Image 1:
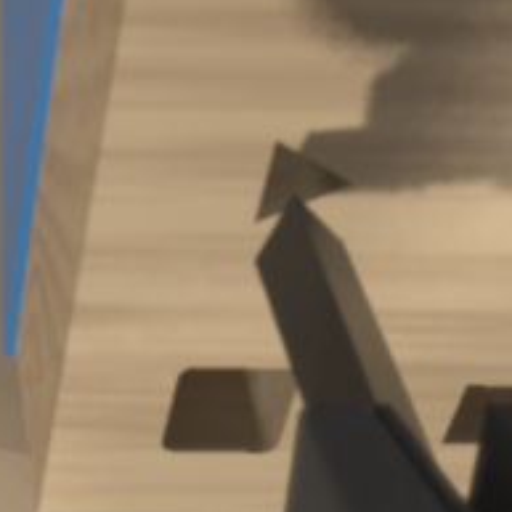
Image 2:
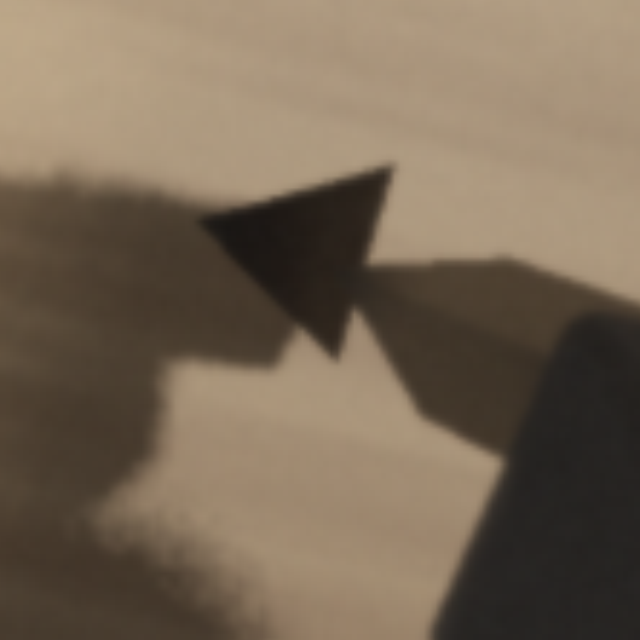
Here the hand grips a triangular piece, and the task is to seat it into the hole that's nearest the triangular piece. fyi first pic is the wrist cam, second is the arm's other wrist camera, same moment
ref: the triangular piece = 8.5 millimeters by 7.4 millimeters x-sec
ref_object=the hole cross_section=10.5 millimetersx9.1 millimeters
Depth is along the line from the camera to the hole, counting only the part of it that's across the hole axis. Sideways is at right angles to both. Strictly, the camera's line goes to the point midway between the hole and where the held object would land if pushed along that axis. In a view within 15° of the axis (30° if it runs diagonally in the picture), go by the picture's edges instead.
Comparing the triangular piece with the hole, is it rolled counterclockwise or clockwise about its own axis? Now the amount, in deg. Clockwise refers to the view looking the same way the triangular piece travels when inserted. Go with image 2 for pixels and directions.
Clockwise, 13°
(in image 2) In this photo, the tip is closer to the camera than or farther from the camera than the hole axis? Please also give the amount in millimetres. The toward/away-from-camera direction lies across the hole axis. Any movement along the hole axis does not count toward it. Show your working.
Image 2: tip at (416, 312), hole at (309, 249)
Image 1: tip at (295, 228), hole at (294, 183)
Let g be the gap along the axis, d the offset away from image 2's camera, and s the offset downward in image 2
s ≈ 0.8 mm
In image 2 it looks 5.5 mm out along the axis: 0.36 g + 0.93 d - 0.01 s = 5.5
In image 1 it looks 4.1 mm out along the axis: 0.64 g - 0.46 d - 0.61 s = 4.1
Solving: g = 8.9 mm, d = 2.5 mm
Answer: Farther, 2.5 mm
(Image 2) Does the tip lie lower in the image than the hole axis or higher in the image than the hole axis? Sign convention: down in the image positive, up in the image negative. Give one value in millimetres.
0.8
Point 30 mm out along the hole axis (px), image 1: (378, 391)
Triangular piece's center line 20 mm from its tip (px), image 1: (351, 373)
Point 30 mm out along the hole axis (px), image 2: (570, 354)
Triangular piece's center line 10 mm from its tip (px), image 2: (504, 349)
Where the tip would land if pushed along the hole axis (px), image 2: (347, 283)
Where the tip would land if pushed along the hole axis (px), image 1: (274, 173)
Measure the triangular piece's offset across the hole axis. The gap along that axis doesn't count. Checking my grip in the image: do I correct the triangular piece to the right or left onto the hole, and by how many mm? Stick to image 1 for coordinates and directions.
Right, 1.5 mm
